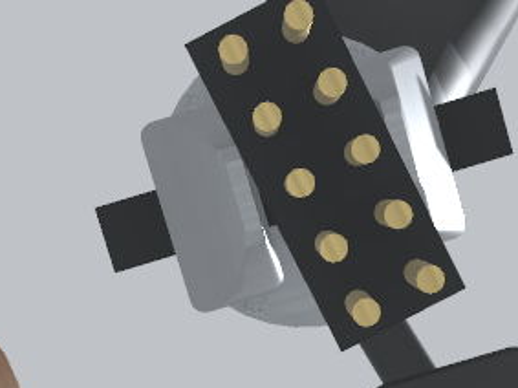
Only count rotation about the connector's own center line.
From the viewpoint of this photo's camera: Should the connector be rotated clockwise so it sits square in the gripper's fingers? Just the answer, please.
Yes
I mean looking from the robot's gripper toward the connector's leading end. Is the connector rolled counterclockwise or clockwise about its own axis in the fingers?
Clockwise
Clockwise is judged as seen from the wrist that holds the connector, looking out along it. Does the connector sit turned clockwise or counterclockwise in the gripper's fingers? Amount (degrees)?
11° clockwise
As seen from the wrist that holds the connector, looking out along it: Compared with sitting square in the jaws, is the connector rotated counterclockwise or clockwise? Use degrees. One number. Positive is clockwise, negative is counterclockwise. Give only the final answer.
+11
